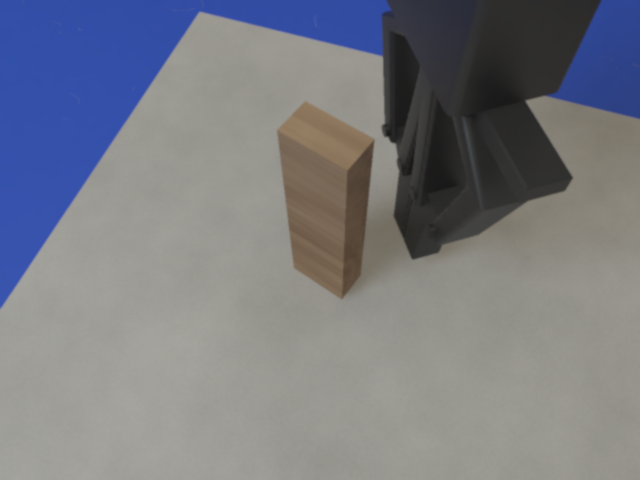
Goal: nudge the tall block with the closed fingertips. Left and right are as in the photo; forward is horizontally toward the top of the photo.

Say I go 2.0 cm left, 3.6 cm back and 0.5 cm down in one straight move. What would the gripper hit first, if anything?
The tall block
